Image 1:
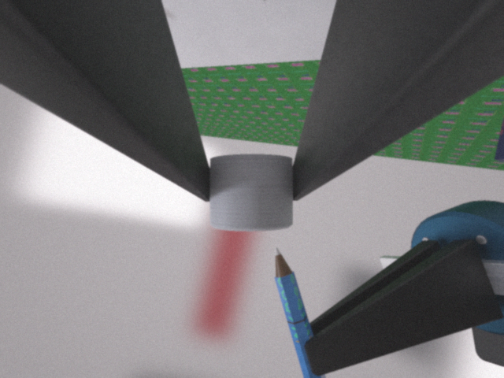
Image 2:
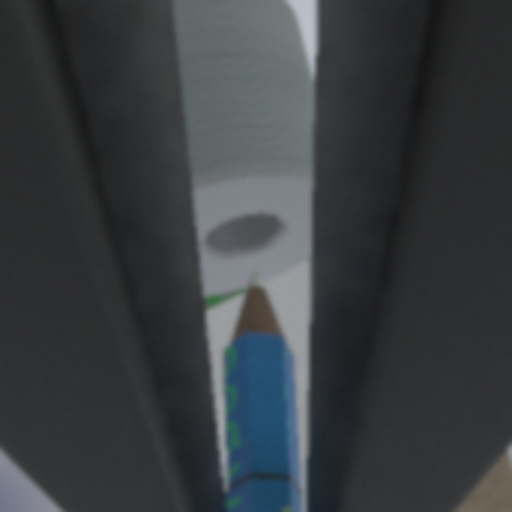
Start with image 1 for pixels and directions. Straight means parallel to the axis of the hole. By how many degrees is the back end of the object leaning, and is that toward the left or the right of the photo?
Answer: 16.4°, toward the right.
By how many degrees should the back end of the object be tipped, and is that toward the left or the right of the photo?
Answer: 16.4°, toward the left.
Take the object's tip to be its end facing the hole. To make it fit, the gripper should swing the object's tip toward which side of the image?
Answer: Right
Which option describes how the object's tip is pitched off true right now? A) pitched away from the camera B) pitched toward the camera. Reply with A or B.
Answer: A
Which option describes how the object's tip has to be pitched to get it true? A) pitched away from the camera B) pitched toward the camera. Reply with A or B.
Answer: B
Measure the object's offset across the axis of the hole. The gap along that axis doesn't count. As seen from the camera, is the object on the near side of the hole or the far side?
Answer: far
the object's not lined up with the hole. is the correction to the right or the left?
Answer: to the left
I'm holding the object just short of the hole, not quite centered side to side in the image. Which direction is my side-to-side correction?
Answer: Leftward.
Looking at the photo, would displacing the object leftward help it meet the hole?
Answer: Yes
